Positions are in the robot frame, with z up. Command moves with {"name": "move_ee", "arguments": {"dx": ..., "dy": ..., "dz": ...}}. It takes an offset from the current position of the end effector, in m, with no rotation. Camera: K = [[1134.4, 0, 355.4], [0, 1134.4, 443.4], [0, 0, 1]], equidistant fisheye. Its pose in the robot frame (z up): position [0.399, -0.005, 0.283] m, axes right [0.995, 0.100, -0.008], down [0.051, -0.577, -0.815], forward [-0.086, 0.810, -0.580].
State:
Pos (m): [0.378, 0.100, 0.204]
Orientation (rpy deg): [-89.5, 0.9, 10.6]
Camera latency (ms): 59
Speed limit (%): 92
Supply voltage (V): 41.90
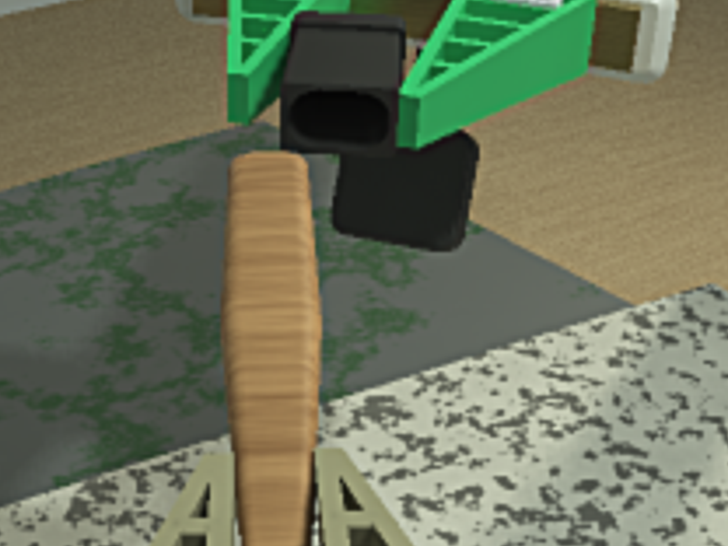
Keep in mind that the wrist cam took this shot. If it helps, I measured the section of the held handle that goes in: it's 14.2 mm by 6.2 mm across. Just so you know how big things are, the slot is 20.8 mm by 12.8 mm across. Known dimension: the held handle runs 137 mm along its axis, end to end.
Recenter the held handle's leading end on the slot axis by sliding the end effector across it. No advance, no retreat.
{"name": "move_ee", "arguments": {"dx": 0.012, "dy": 0.001, "dz": -0.002}}
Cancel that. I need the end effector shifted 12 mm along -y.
{"name": "move_ee", "arguments": {"dx": 0.000, "dy": -0.012, "dz": 0.000}}
